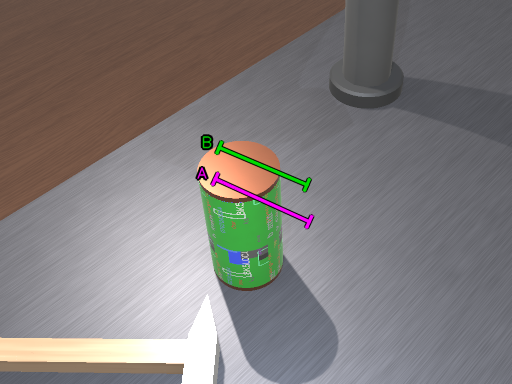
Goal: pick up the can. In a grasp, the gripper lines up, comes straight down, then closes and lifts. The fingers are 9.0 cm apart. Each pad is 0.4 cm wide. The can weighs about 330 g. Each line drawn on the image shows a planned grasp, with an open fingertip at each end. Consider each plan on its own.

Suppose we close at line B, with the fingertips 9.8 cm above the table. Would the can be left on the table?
Yes

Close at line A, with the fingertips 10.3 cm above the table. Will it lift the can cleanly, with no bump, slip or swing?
No
